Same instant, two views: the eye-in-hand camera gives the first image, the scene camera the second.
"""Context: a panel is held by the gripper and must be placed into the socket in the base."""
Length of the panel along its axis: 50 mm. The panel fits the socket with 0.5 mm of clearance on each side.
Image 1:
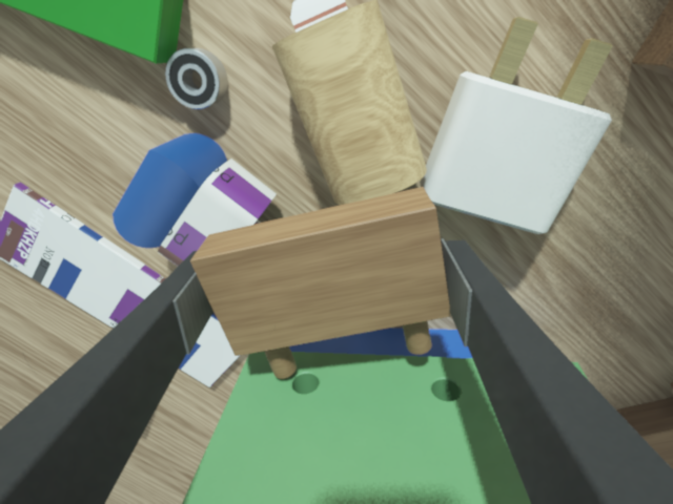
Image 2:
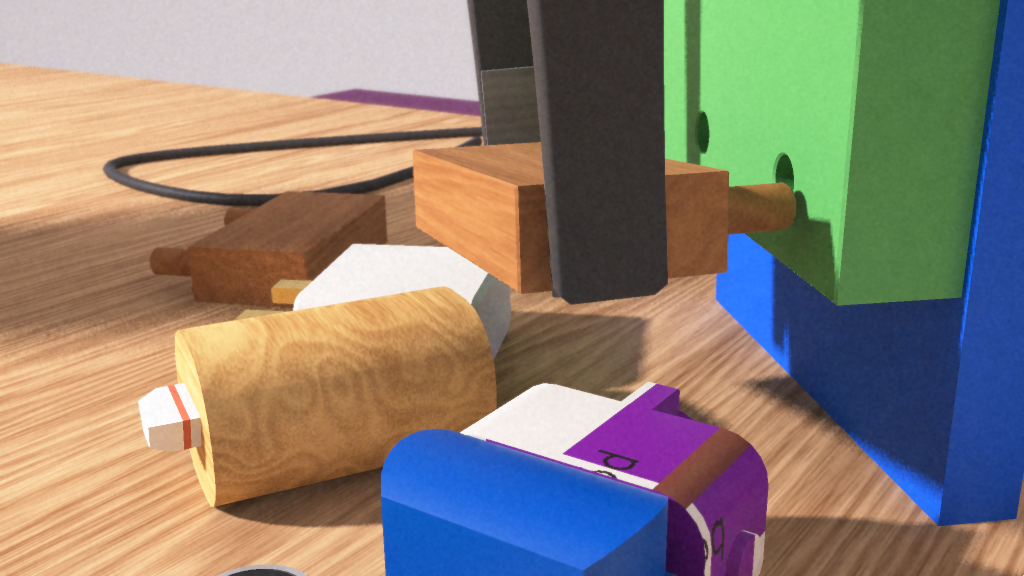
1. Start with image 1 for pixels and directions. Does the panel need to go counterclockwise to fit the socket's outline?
No

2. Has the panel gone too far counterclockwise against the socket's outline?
Yes

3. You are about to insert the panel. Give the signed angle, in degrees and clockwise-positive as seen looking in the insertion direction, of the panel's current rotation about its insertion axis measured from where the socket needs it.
-6°

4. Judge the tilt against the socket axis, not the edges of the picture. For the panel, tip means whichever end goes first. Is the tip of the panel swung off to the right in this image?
Yes.

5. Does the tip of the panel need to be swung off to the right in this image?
No.

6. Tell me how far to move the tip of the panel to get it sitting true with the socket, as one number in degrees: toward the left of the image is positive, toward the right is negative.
10°

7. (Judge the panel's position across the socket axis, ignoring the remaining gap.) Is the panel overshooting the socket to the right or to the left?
left

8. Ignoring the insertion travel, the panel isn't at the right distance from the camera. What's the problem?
It's too far from the camera.
